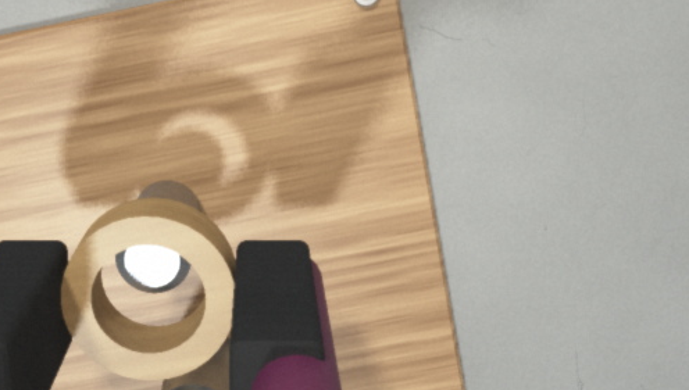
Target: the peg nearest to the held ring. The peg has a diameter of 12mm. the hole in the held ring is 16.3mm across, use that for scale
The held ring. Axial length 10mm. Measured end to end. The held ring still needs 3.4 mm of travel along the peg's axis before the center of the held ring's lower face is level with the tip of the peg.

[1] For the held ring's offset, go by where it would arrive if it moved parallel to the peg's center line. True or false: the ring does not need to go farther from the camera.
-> True
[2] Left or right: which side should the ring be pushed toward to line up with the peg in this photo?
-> left
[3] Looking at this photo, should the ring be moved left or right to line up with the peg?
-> It should be moved left.
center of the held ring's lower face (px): (155, 275)
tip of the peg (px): (152, 261)
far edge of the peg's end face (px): (144, 285)
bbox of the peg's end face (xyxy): [125, 235, 179, 286]
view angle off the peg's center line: 20°
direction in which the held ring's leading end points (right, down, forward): [0.00, -0.25, 0.97]
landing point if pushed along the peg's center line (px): (157, 268)
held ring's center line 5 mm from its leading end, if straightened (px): (151, 287)
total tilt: 0°
